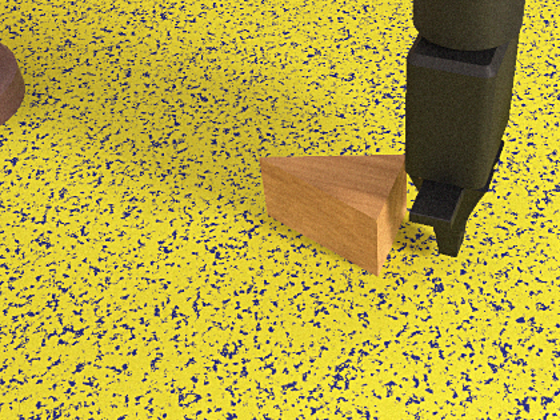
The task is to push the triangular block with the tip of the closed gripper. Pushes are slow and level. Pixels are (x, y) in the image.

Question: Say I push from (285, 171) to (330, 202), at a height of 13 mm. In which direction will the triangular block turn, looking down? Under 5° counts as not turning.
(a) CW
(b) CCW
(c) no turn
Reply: b
